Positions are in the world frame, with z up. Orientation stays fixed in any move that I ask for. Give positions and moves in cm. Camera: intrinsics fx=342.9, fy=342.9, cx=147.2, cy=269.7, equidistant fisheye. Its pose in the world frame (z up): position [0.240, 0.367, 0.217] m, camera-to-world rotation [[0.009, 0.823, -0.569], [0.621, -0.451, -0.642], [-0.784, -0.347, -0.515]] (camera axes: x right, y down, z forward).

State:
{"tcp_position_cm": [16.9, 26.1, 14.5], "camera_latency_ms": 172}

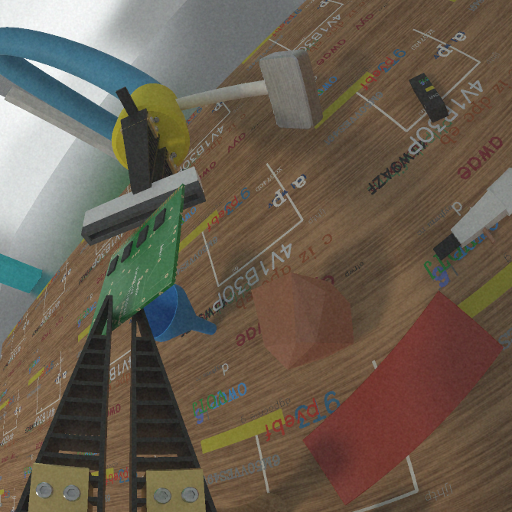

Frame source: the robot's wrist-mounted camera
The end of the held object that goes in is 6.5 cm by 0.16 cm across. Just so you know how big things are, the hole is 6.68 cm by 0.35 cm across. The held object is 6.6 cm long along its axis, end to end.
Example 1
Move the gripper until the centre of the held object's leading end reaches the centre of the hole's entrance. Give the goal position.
[16.3, 25.8, 14.5]
